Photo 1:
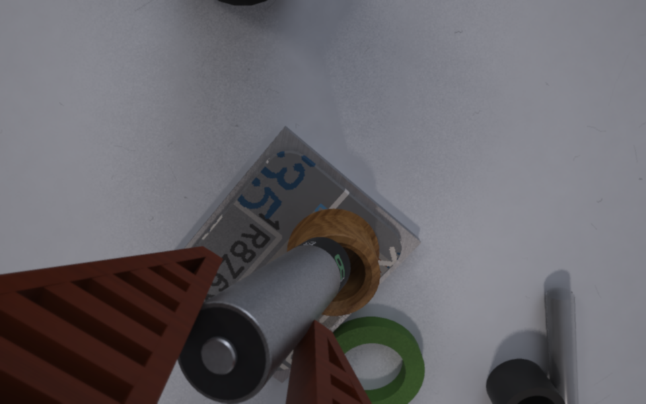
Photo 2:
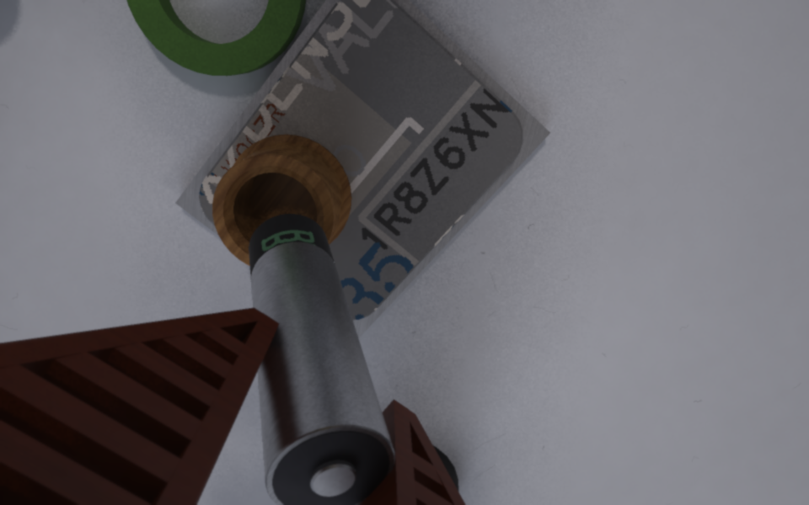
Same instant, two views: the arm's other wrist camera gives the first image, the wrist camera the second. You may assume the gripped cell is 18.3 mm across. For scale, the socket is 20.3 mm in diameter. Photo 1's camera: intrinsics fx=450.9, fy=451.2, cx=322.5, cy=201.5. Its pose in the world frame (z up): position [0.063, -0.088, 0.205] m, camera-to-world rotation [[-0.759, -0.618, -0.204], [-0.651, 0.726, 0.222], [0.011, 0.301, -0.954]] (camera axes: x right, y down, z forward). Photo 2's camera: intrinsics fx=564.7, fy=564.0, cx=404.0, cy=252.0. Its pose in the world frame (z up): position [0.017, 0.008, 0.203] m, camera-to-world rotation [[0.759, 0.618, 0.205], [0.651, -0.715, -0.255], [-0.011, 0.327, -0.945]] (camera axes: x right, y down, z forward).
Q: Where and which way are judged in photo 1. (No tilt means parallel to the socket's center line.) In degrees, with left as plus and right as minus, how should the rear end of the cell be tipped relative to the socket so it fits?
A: -15°
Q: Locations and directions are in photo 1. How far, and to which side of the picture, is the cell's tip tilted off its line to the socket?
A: 15° to the right
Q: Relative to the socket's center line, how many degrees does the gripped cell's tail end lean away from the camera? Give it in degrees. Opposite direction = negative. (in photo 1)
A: -13
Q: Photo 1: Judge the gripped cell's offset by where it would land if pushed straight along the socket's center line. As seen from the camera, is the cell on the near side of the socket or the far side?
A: near
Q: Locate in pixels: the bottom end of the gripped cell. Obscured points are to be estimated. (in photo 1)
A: x=321, y=265
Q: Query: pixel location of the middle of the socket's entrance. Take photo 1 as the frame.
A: x=334, y=276
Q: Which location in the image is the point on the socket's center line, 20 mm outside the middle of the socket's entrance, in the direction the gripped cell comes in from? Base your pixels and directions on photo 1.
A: x=337, y=309
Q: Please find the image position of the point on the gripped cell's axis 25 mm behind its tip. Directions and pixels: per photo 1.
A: x=295, y=288
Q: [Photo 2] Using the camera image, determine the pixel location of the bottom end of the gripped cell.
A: x=288, y=247
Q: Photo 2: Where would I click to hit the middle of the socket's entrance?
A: x=273, y=215
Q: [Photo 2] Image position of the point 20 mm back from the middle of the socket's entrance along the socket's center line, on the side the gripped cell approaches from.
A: x=251, y=241
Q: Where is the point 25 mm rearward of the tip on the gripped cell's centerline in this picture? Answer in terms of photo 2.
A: x=300, y=309
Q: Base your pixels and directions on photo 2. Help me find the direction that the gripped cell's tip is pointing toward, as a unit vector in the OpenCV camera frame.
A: [-0.26, -0.49, 0.83]
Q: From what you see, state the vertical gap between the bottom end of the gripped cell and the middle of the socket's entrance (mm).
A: 5.1
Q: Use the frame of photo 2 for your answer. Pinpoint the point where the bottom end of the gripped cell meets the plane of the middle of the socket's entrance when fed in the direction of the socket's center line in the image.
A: x=293, y=241
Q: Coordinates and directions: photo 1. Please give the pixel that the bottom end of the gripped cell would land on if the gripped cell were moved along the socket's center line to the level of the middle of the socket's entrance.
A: x=321, y=258
